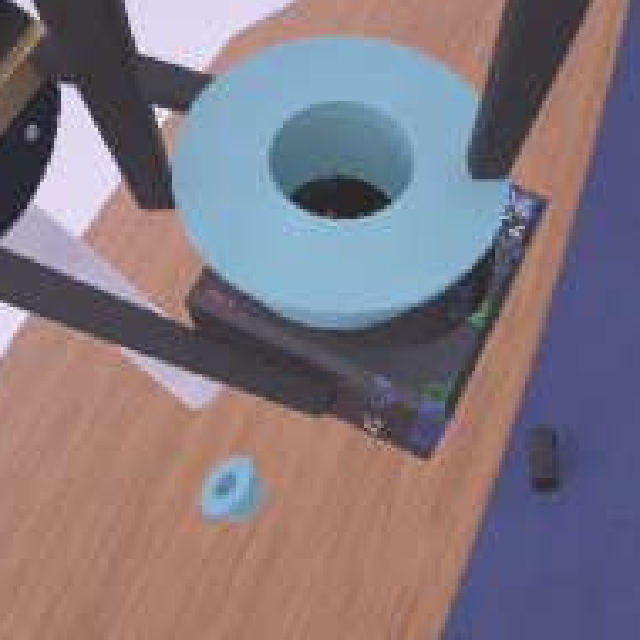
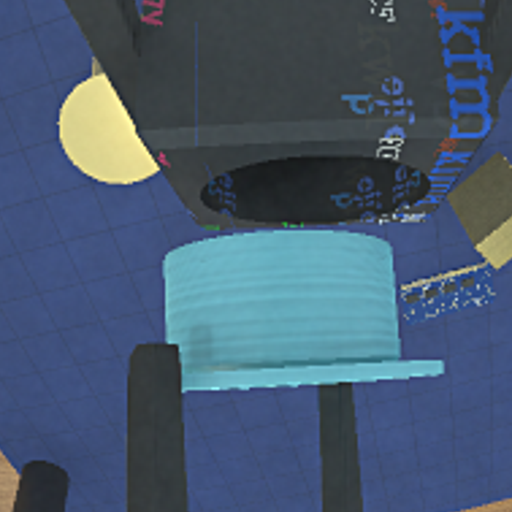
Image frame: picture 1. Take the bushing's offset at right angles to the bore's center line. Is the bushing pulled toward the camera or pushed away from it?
pulled
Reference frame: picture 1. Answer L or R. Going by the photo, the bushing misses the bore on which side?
L
